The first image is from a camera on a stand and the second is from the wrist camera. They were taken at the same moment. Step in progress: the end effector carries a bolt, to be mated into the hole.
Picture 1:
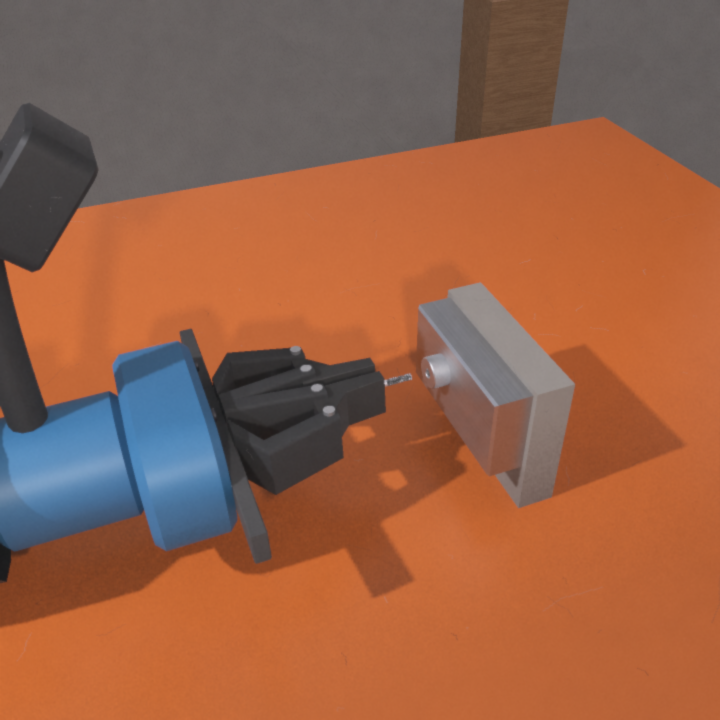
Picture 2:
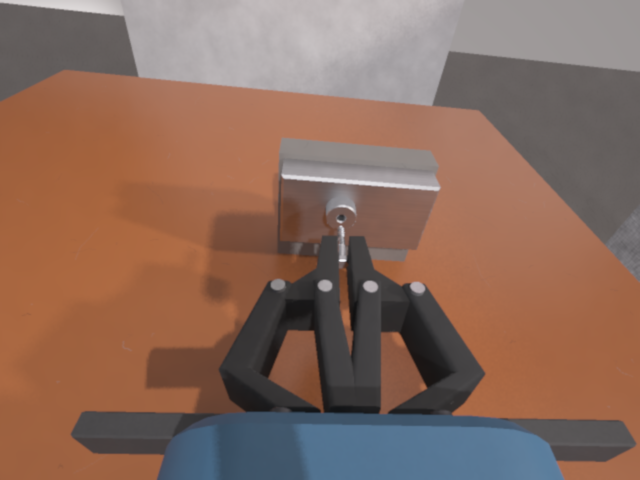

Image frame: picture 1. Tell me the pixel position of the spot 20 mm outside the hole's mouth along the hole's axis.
(383, 384)
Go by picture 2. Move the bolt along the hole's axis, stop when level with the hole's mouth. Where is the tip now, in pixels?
(339, 218)
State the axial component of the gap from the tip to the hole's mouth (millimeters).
8
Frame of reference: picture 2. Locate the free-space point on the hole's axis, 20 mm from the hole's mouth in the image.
(343, 248)
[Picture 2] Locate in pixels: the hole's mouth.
(341, 218)
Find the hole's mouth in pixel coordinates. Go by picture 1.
(427, 373)
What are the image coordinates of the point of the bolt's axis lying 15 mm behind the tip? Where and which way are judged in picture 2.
(341, 252)
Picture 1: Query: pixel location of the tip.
(410, 376)
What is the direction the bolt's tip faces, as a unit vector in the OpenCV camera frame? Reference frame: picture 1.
[0.94, -0.24, 0.26]
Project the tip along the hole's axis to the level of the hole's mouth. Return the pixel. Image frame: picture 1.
(426, 372)
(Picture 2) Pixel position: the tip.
(340, 228)
